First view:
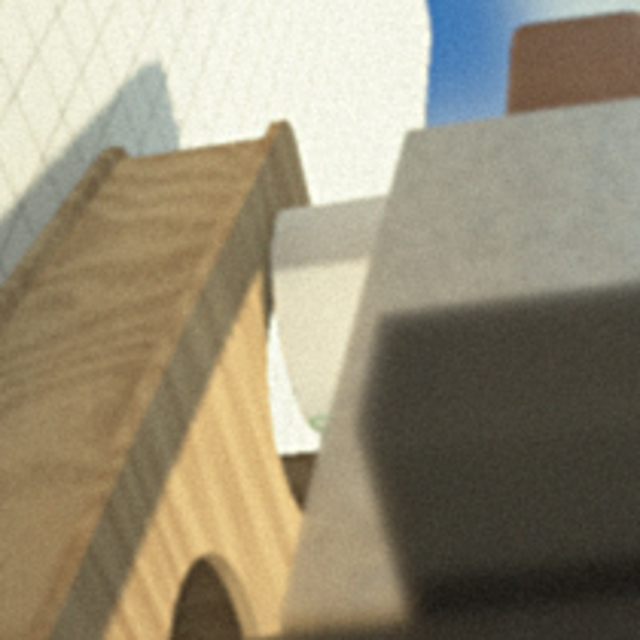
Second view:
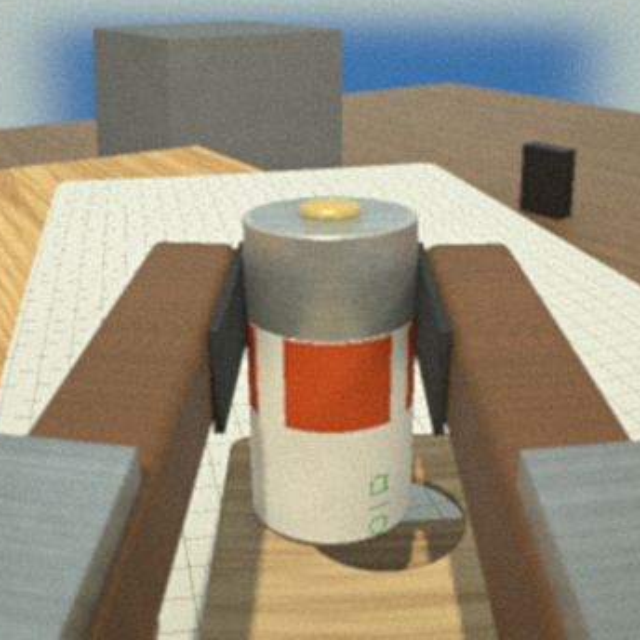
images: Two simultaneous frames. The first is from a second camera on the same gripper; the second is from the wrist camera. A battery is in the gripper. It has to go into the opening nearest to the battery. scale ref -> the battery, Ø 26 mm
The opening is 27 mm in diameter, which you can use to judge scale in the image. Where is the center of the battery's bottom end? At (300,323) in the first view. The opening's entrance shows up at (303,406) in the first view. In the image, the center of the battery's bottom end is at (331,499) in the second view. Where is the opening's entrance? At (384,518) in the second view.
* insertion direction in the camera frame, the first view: [-0.99, 0.12, 0.05]
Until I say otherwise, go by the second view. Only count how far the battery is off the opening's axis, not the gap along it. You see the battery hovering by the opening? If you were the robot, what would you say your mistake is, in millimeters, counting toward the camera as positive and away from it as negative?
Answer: -3.8 mm
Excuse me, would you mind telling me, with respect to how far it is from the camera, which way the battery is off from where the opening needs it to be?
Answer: Too far from the camera
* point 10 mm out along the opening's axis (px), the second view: (386,470)
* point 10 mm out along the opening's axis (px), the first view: (388,397)
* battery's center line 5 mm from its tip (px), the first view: (342,316)
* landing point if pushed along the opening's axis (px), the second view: (331,503)
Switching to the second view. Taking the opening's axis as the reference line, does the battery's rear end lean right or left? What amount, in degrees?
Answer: left, 1°
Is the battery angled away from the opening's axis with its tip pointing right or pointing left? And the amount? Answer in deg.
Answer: right, 1°
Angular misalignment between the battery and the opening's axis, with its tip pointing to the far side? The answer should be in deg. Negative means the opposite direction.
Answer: -3
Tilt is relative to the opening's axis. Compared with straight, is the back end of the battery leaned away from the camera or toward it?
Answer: Away from the camera
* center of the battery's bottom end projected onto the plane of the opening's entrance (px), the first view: (292,324)
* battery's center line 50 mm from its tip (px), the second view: (330,213)
